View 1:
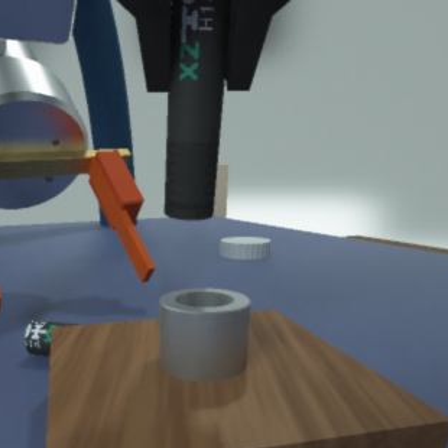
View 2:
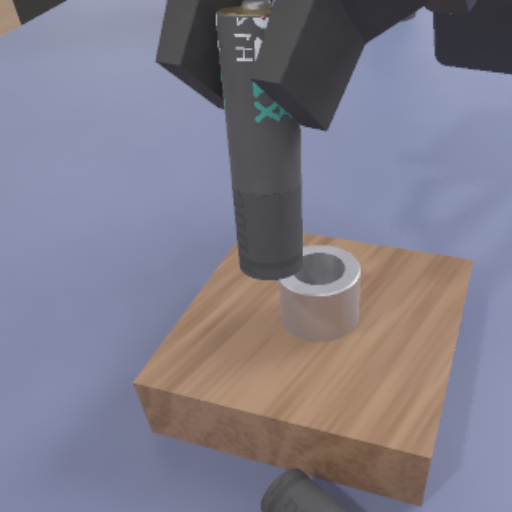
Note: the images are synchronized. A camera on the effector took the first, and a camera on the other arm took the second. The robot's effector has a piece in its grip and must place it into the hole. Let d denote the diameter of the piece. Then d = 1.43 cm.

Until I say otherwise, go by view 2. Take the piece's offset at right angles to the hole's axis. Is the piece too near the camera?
Yes

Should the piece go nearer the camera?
No

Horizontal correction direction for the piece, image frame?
right

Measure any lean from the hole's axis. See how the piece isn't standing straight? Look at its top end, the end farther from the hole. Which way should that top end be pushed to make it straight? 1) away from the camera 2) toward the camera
2

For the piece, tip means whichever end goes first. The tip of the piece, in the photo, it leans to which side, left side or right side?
left
